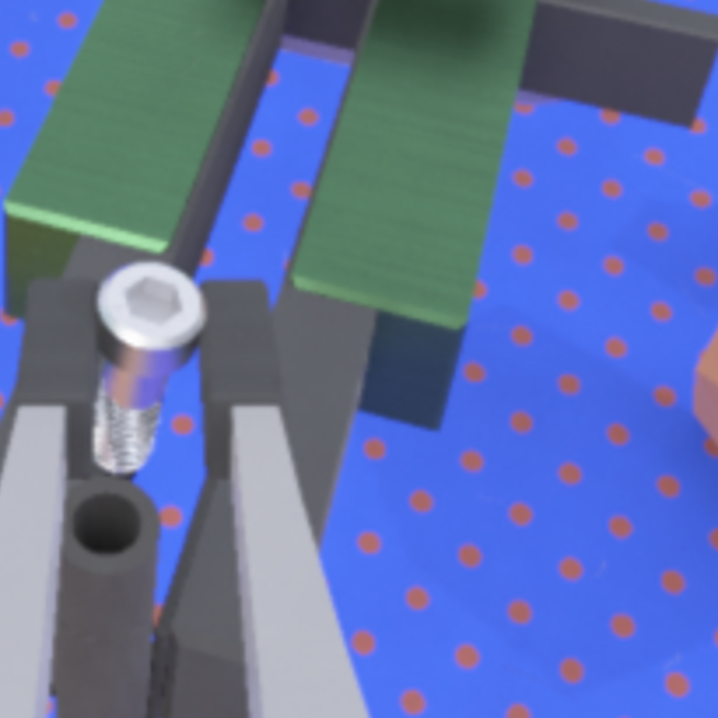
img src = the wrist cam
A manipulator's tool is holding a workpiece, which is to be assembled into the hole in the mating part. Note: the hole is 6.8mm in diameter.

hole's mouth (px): (106, 523)
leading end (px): (119, 446)
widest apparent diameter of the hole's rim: 70 px
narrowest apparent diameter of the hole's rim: 62 px
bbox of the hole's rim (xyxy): [71, 492, 141, 555]
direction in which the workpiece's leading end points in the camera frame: [-0.14, 0.72, 0.68]
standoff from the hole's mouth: 10.0 mm
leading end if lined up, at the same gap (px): (108, 467)
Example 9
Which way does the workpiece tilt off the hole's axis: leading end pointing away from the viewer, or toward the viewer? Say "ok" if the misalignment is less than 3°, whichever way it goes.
ok
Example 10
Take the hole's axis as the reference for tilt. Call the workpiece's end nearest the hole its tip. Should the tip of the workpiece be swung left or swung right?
It should be swung right.
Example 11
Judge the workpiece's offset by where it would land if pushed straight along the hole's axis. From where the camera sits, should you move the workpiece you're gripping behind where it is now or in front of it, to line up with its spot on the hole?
In front
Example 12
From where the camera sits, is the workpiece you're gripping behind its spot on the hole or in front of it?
Behind
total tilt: 6°
